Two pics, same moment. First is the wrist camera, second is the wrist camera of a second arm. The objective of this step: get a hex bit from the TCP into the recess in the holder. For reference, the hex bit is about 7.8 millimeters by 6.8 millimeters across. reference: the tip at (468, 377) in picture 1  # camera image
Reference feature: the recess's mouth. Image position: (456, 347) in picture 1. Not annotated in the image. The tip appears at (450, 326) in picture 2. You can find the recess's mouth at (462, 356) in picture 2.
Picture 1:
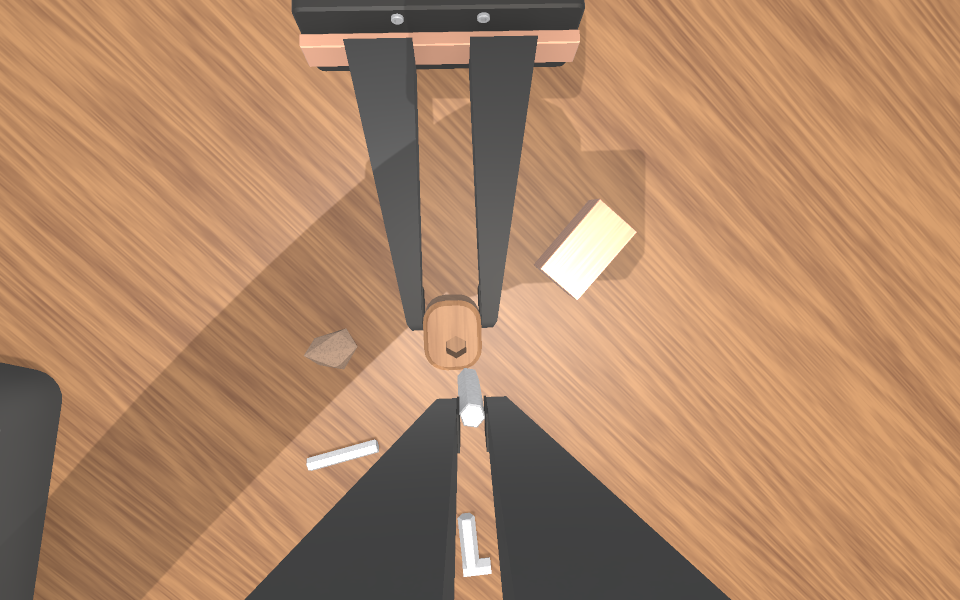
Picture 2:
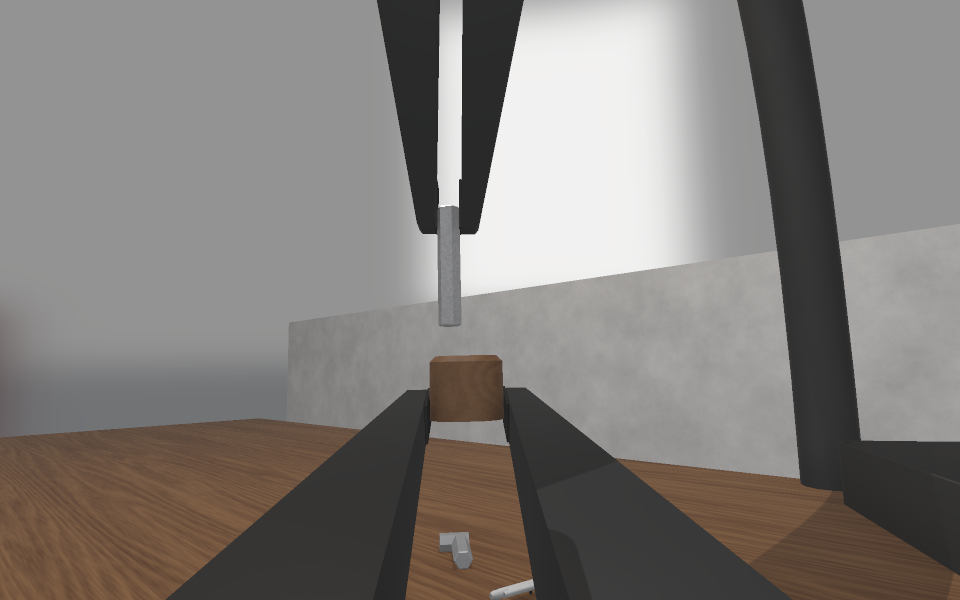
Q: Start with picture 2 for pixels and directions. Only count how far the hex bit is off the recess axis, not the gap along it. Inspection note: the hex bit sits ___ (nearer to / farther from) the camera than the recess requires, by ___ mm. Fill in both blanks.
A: Farther from, 9.0 mm

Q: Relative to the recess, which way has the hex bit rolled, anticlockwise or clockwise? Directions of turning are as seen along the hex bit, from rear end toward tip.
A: anticlockwise

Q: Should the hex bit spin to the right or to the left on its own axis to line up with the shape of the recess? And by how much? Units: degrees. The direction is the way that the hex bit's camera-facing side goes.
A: left, 18 degrees

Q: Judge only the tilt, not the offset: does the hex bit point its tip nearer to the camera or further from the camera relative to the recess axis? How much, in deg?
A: 0 degrees

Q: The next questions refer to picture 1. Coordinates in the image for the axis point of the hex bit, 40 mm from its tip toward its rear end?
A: (472, 415)

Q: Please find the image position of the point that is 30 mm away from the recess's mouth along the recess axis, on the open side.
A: (457, 368)

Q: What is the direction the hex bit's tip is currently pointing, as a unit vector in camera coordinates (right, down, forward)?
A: [-0.05, -0.14, 0.99]

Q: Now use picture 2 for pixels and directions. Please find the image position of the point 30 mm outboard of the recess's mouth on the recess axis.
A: (460, 262)

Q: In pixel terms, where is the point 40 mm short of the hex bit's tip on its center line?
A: (448, 208)

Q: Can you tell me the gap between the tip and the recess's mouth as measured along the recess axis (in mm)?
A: 10.3 mm

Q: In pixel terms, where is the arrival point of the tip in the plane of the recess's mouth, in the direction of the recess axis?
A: (450, 357)

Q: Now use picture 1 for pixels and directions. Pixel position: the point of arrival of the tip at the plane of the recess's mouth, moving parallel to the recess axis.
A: (467, 369)

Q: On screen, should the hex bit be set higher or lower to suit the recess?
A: higher

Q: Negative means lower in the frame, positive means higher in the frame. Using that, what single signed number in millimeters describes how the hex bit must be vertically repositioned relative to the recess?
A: +8.8 mm
